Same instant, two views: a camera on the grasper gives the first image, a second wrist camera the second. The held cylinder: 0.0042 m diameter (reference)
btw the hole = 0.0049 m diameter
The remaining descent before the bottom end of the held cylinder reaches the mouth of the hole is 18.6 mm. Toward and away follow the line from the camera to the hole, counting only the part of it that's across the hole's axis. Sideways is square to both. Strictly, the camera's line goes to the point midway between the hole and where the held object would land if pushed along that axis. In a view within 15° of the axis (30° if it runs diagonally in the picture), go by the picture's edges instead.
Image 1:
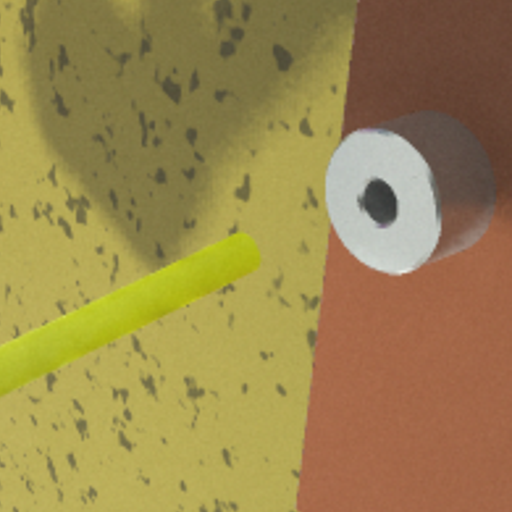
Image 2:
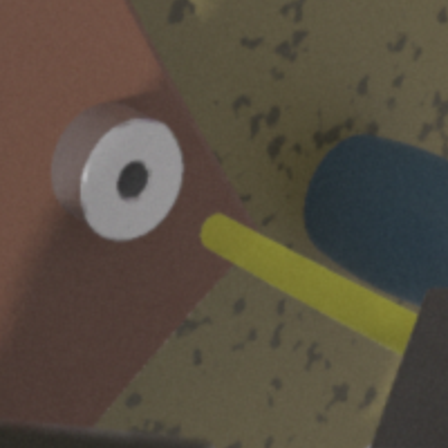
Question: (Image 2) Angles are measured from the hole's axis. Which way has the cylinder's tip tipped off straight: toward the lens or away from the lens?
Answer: Away from the lens, by 5.6°.
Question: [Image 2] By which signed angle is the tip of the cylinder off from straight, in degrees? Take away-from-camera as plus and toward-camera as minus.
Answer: +5.6°
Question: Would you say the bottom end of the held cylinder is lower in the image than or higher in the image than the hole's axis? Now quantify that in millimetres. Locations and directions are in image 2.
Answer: lower, 0.3 mm
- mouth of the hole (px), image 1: x=377, y=203
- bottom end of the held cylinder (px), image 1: x=246, y=251
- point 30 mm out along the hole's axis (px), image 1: x=153, y=283
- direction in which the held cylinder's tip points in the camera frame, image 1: [0.84, -0.39, 0.36]
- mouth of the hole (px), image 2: x=134, y=181
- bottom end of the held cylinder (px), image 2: x=215, y=231
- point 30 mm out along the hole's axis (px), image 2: x=277, y=264
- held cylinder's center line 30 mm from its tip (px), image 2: x=377, y=318
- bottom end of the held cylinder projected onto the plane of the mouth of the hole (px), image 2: x=133, y=183
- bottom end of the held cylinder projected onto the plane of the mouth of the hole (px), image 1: x=379, y=203
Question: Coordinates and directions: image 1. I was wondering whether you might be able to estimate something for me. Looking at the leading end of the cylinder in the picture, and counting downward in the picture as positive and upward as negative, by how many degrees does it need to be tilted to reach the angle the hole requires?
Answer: +5.2°
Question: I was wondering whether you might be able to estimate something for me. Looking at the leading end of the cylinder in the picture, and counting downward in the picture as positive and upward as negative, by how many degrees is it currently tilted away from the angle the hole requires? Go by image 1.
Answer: -5.2°
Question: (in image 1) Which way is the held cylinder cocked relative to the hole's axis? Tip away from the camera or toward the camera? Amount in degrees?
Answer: toward, 2.1 degrees
